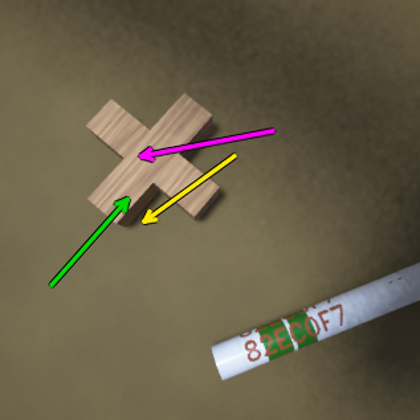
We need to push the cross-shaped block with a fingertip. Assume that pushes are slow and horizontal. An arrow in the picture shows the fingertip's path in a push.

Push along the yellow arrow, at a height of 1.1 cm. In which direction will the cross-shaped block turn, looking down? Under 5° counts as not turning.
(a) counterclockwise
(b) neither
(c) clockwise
c

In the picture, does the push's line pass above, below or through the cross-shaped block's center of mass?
Below it

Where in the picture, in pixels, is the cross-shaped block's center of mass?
[154, 161]

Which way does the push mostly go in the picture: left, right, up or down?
left
